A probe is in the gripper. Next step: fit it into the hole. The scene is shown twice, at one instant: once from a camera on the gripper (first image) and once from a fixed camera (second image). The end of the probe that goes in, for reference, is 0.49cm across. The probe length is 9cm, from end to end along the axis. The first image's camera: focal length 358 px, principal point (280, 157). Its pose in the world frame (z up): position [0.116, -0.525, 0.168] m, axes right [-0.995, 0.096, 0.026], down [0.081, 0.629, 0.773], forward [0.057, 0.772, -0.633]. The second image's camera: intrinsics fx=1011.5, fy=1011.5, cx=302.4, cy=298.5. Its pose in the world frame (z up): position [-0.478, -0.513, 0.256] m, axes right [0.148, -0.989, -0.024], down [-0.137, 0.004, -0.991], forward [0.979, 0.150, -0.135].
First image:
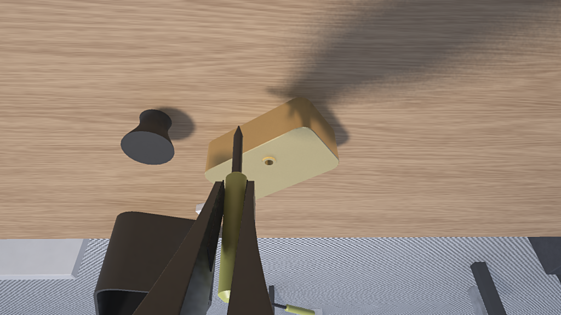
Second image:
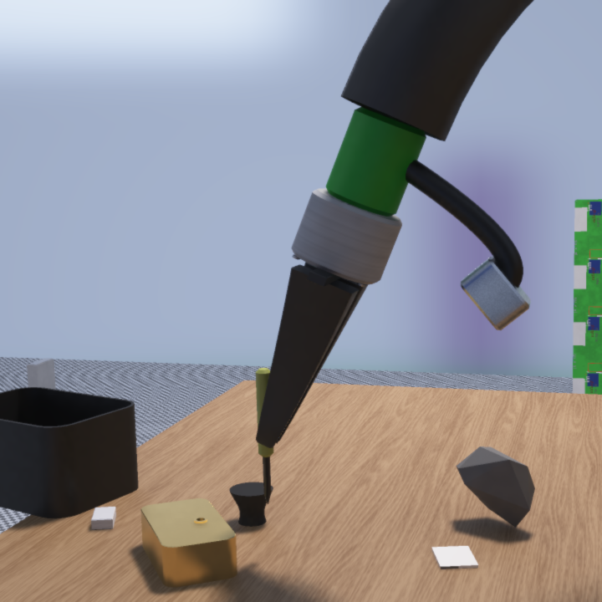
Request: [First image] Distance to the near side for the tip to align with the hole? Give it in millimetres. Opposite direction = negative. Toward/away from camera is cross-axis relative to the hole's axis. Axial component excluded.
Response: -40.2
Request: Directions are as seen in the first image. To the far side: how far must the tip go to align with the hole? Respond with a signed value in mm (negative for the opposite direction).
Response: 40.2
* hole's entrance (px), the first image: (269, 162)
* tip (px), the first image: (238, 126)
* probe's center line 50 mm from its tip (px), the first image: (235, 207)
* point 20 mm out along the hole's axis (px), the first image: (269, 188)
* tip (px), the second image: (267, 503)
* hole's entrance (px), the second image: (200, 519)
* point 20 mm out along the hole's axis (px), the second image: (199, 489)
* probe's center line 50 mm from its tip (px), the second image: (265, 429)
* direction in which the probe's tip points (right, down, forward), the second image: [0.03, 0.99, 0.15]
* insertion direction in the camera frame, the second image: [0.02, 0.99, 0.13]
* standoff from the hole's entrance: 7.8 mm
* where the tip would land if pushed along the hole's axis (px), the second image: (268, 515)
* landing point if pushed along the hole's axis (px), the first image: (239, 115)
